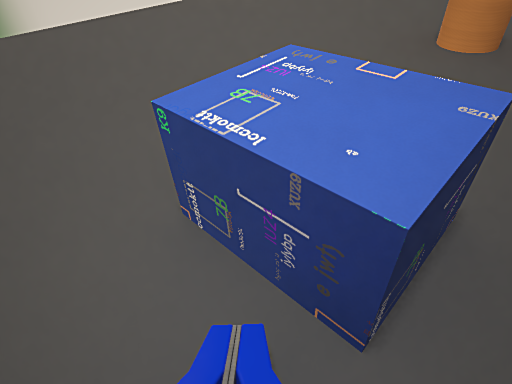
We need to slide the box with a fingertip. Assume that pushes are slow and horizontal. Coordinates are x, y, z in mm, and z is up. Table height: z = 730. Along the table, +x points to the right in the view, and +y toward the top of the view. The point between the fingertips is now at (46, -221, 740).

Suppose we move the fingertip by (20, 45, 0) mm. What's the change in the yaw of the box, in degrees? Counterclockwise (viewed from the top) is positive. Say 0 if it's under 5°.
0
